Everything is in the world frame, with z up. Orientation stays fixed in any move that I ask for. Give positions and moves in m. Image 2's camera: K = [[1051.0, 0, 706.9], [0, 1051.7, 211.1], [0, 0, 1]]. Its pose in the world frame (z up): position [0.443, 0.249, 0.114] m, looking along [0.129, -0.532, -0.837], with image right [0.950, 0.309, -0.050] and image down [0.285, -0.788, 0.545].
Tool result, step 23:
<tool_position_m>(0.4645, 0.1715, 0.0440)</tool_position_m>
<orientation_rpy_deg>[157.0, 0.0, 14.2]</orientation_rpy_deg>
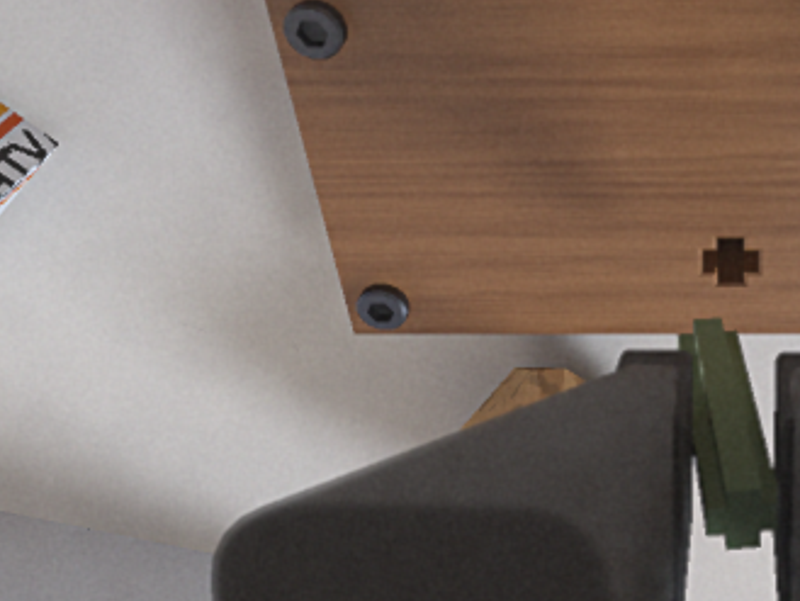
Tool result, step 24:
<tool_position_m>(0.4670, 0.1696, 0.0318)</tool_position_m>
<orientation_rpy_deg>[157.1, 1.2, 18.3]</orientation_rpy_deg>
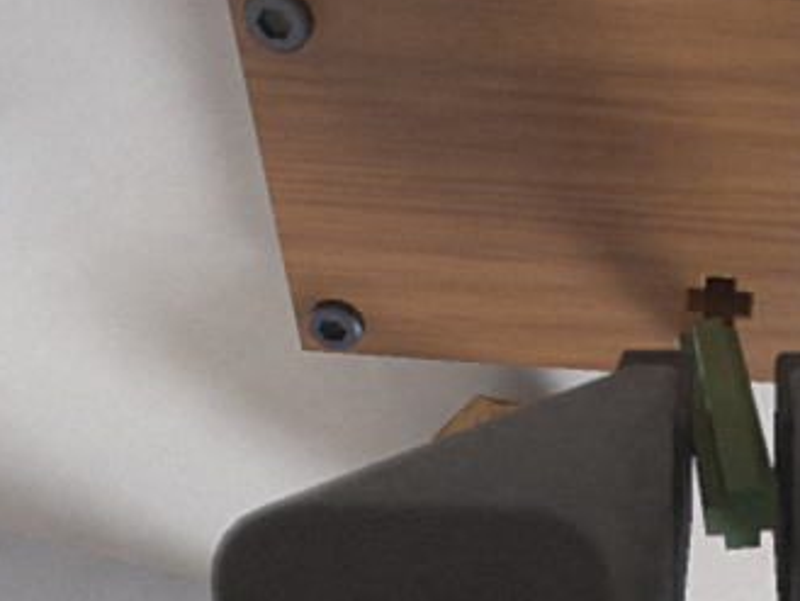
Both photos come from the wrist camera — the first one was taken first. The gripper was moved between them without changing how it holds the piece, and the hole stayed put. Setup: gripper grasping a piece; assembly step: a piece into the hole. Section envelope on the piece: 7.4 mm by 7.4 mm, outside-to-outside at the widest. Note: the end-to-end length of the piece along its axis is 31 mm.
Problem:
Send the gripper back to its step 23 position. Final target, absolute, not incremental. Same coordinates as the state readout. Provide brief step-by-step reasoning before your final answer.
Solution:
Now at (0.4670, 0.1696, 0.0318)
Move by (-0.0025, 0.0019, 0.0122)
x: 0.4670 - 0.0025 = 0.4645
y: 0.1696 + 0.0019 = 0.1715
z: 0.0318 + 0.0122 = 0.0440
Final answer: (0.4645, 0.1715, 0.0440)
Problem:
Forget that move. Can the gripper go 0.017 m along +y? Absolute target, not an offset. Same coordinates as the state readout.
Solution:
(0.4670, 0.1866, 0.0318)
